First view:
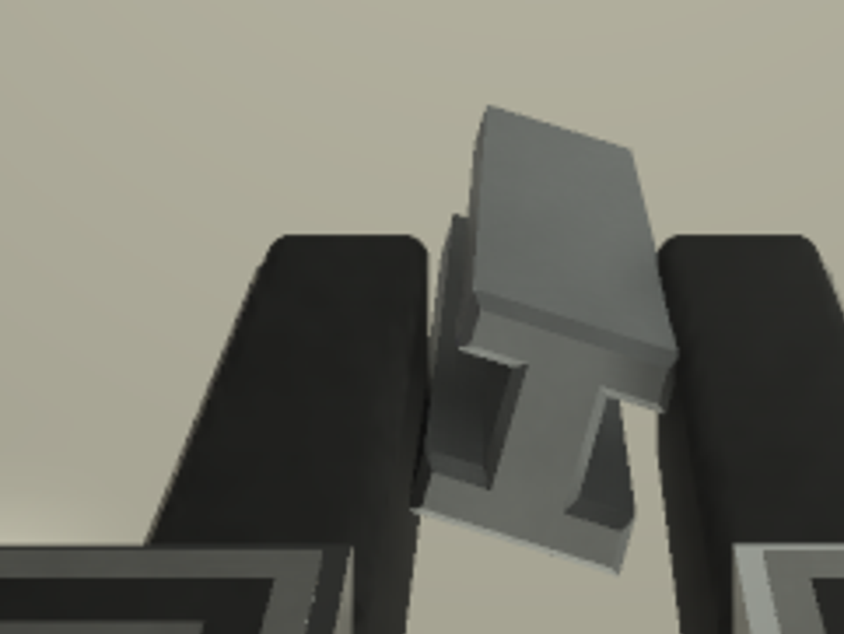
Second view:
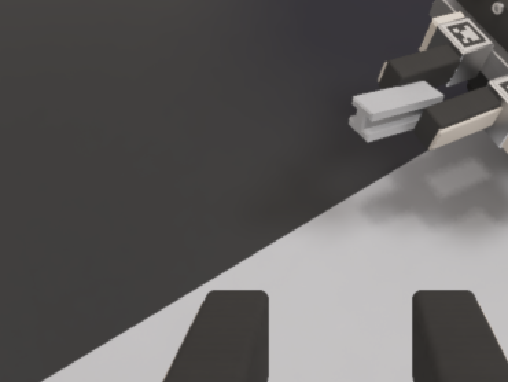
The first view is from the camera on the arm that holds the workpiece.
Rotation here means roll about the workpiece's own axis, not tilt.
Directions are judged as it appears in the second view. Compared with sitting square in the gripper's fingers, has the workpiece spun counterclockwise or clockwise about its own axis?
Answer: Counterclockwise
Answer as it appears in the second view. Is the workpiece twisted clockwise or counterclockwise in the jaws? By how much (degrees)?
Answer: Counterclockwise, 17.1°
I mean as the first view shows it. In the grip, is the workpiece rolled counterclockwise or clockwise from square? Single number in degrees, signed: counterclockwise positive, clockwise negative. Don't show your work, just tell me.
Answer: -17.1
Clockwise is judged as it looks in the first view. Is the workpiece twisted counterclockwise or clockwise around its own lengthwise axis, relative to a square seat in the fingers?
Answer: Clockwise
